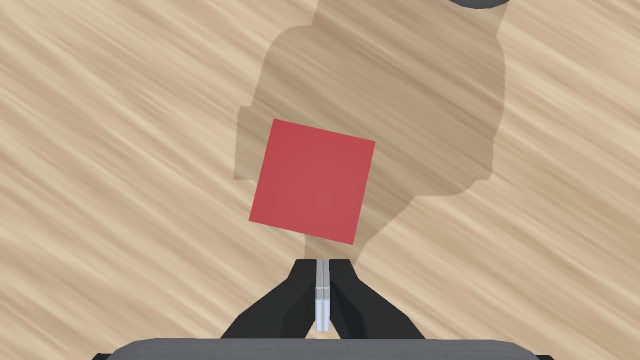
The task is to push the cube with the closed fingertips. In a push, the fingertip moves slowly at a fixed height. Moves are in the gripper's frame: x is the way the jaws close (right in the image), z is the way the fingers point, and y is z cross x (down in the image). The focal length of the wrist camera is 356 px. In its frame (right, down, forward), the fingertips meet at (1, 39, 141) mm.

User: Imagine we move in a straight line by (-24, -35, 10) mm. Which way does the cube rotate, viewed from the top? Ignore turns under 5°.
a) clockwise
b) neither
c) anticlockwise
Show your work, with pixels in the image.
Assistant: The push goes from (322, 278) to (264, 185).
In the image, it goes mostly up.
The center of mass is at (313, 184).
The push's line passes left of the center of mass.
Pushing up, left of the center of mass, turns it clockwise.
Answer: a

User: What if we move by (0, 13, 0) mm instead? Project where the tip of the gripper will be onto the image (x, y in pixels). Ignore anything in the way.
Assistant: (322, 308)

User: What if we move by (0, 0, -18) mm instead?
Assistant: (322, 303)
